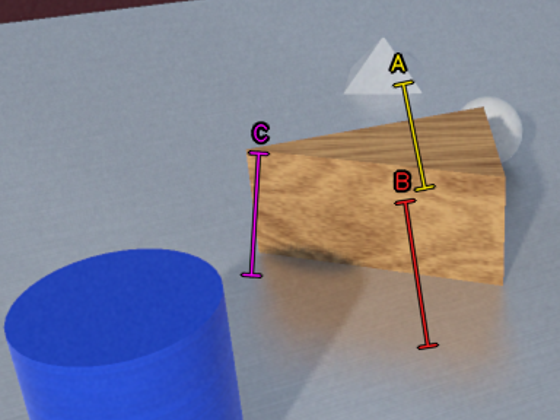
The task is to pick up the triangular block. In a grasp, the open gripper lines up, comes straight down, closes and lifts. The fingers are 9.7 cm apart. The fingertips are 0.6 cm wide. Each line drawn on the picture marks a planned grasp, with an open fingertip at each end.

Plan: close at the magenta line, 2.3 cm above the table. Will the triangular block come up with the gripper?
Yes.
